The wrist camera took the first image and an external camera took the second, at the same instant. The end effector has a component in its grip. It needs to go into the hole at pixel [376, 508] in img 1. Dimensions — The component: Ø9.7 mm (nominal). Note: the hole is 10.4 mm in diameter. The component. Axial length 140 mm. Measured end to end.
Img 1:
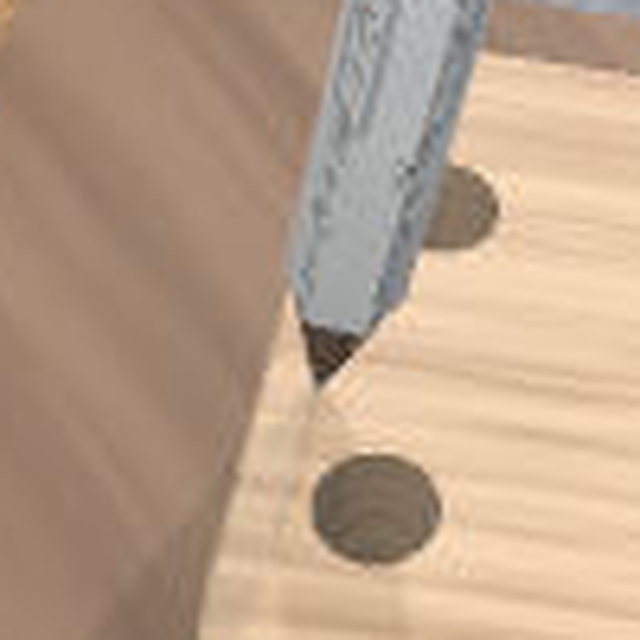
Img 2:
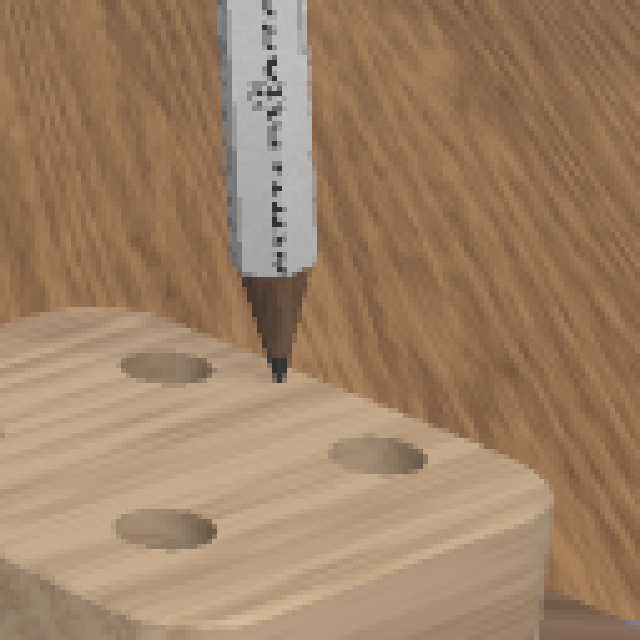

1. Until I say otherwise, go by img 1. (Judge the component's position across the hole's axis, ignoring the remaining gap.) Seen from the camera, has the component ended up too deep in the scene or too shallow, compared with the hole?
Too deep
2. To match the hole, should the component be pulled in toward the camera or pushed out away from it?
Pulled in
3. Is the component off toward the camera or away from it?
away
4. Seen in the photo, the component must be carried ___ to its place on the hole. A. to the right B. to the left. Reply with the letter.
A
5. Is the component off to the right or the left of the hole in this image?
The left
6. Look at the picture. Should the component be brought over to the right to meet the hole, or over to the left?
right
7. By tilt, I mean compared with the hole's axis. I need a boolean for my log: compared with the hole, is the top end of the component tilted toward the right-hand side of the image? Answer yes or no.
yes
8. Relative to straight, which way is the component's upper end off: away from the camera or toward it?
Its upper end is off toward the camera.
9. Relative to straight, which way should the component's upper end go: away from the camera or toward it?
Its upper end should go away from the camera.
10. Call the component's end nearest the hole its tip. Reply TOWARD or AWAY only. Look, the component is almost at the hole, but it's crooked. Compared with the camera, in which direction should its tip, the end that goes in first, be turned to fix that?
TOWARD
